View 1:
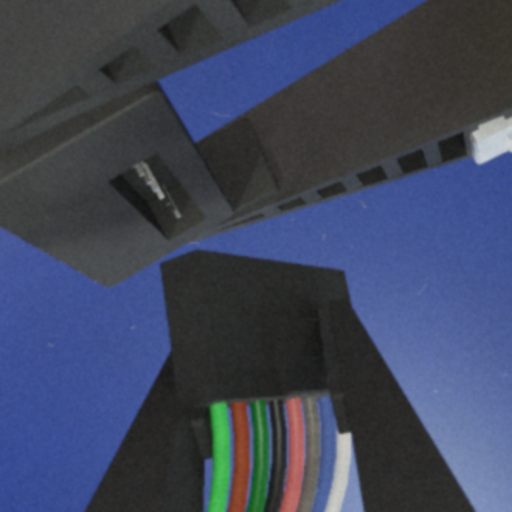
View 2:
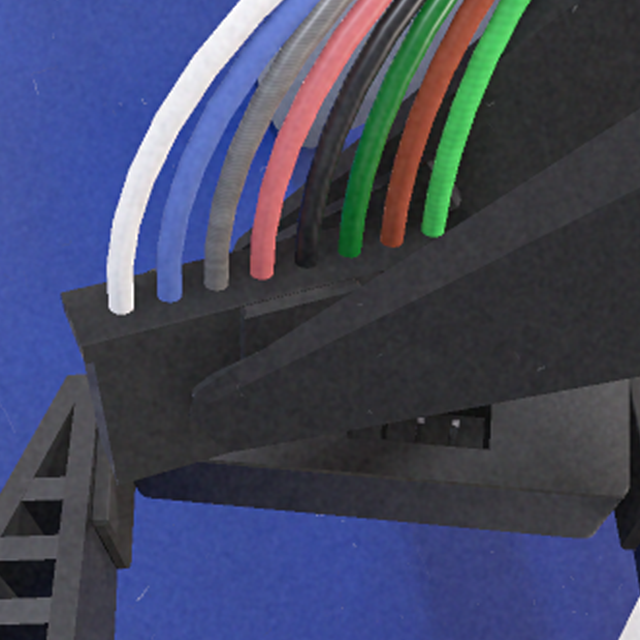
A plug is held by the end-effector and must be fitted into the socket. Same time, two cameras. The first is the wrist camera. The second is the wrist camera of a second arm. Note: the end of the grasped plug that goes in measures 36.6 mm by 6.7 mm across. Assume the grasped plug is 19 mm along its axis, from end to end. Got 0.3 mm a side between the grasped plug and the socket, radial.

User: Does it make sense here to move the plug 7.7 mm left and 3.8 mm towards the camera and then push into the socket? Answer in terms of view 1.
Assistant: No. Tilt the plug's tail end 19.8° right, pivoting on its leading end. Roll it 29.2° clockwise, as seen from its tail end. Then make that move, and push it straight in.
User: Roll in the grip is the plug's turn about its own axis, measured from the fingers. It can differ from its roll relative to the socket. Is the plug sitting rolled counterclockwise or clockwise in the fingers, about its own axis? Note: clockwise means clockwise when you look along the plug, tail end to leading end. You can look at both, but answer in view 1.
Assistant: Counterclockwise
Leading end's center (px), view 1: (260, 266)
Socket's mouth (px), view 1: (163, 202)
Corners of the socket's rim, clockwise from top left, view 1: (107, 181), (157, 152), (206, 218), (168, 241)
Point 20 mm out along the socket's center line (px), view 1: (229, 322)
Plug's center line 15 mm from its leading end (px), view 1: (279, 371)
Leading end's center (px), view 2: (283, 412)
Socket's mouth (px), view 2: (332, 407)
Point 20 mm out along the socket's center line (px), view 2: (329, 325)
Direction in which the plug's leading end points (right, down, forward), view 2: [-0.02, 0.65, 0.76]
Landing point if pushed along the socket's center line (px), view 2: (291, 463)
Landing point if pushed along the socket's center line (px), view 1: (212, 183)
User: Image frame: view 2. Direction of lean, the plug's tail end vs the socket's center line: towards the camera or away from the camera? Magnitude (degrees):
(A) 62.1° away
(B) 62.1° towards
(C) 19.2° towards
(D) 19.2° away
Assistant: D
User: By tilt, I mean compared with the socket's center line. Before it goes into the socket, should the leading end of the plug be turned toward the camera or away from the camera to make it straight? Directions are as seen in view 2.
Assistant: away
